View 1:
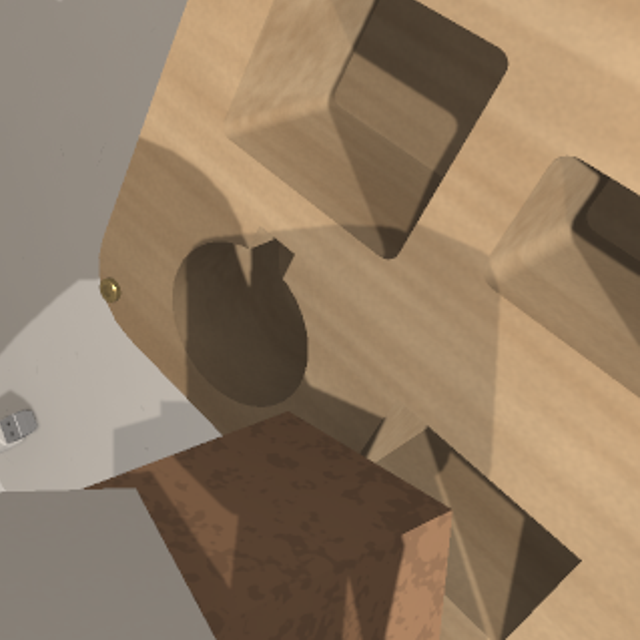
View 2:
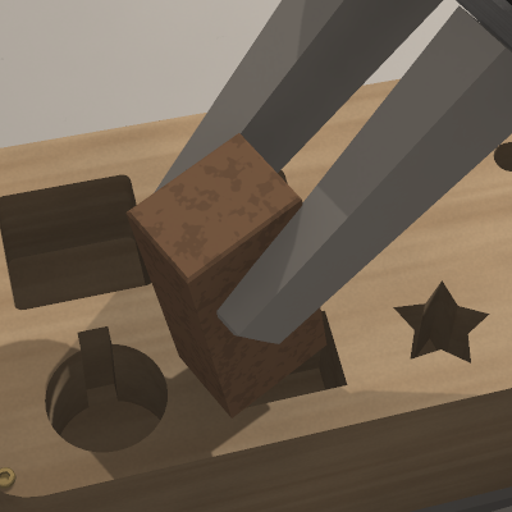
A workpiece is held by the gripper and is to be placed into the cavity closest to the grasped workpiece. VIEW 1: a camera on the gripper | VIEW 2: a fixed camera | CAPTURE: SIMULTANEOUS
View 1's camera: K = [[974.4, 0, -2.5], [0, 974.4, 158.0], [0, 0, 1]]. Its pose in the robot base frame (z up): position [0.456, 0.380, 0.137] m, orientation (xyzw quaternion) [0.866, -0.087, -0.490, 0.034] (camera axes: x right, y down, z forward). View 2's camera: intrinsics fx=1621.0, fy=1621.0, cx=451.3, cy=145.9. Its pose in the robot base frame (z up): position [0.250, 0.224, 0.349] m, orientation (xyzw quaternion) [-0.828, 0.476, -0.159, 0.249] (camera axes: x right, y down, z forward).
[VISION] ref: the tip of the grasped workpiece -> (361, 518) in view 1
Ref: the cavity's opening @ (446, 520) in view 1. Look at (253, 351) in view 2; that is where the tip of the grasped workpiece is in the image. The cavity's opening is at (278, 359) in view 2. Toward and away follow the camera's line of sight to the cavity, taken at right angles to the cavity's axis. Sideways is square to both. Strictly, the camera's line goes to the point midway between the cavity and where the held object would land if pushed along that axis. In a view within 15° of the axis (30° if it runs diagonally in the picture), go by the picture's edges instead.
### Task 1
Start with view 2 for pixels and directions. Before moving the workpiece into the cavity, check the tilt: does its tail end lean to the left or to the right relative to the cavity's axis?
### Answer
Left
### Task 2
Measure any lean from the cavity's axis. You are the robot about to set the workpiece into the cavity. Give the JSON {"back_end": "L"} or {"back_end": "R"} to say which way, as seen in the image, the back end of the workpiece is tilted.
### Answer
{"back_end": "L"}
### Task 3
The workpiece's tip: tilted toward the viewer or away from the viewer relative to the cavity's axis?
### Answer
Away
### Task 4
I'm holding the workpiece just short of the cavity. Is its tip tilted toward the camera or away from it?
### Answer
Away from the camera.
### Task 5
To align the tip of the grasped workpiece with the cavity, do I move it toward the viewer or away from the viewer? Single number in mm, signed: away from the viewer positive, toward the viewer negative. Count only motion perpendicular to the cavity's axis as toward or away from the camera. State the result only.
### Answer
3.1
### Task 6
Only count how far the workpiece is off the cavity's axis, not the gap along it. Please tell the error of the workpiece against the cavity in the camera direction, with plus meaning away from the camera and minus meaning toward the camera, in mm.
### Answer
-3.1 mm
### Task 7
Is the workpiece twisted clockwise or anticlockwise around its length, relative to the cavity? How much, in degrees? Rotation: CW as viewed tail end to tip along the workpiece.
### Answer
Anticlockwise, 24°
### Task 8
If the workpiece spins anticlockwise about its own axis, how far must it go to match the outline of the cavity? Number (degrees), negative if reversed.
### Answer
-24
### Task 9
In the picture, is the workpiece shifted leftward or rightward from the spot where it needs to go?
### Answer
It's shifted leftward.
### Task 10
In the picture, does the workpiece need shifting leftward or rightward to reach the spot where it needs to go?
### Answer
It needs shifting rightward.
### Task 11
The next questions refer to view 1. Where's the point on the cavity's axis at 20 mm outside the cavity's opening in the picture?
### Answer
(353, 593)
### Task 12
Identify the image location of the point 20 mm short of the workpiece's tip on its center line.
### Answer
(239, 575)
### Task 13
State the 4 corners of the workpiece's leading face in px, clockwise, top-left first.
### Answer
(294, 415), (451, 509), (438, 635), (289, 526)
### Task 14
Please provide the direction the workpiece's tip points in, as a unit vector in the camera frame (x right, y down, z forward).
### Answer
[0.88, -0.16, 0.45]
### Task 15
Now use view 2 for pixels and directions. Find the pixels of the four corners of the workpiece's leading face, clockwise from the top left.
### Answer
(183, 357), (273, 290), (323, 345), (232, 415)
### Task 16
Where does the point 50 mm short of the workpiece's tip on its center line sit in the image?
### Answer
(224, 243)
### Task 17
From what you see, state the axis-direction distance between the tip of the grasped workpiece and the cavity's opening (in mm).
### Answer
8.9 mm
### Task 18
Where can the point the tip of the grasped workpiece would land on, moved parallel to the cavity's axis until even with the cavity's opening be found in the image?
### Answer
(252, 371)
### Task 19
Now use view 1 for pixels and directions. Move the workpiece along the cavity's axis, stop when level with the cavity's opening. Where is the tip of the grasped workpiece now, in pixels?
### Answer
(401, 490)
